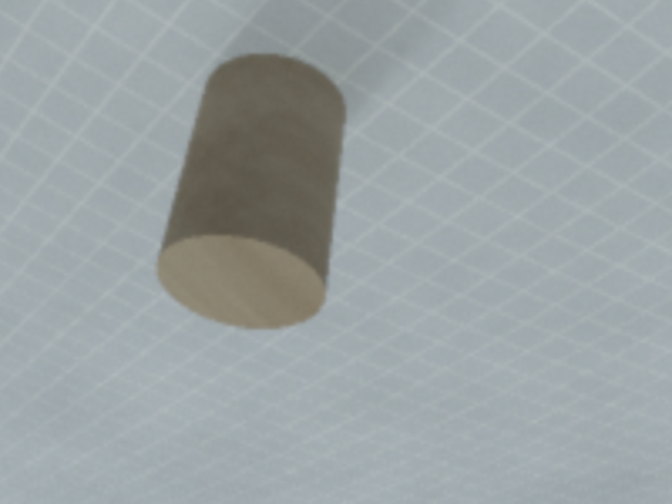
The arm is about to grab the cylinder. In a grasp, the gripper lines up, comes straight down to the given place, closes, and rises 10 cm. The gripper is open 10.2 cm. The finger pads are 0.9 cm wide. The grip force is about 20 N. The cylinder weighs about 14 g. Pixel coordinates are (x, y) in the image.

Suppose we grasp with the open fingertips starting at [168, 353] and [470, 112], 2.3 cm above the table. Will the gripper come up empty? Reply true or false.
true
